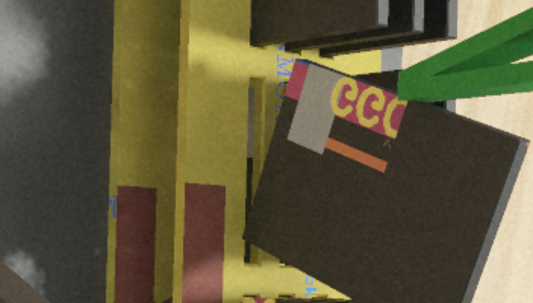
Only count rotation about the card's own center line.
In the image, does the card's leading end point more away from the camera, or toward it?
Away
